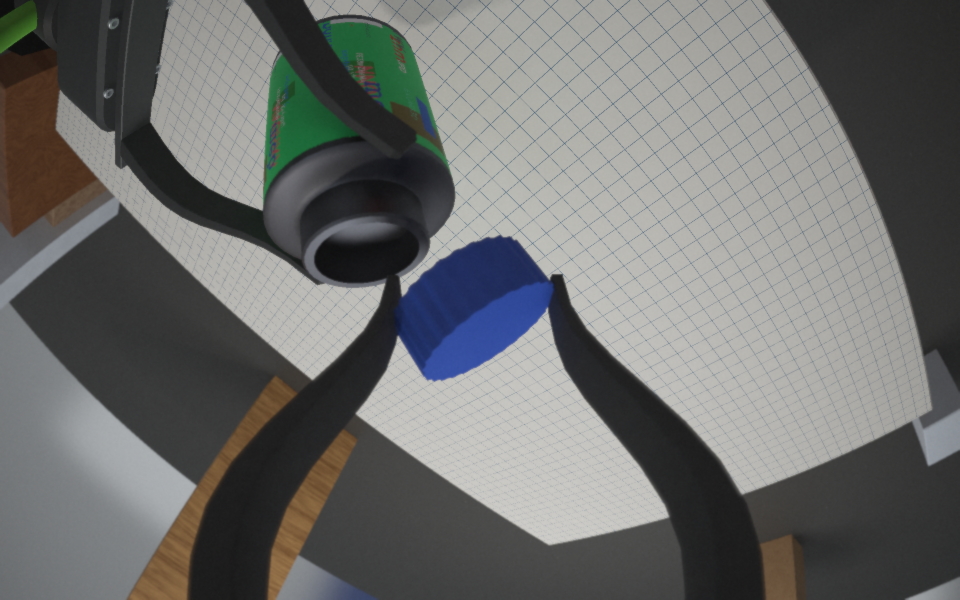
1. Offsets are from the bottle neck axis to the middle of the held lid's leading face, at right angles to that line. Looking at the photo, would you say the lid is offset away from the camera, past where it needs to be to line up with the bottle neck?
Yes
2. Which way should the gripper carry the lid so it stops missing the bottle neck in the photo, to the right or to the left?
It should carry it to the left.
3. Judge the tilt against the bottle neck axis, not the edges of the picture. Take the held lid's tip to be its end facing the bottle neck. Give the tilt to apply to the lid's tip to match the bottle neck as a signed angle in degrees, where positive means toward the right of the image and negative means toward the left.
+18°
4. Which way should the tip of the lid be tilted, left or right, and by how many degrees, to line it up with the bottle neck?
Right, 18 degrees
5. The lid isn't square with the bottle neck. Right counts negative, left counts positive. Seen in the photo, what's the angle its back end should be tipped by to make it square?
18°
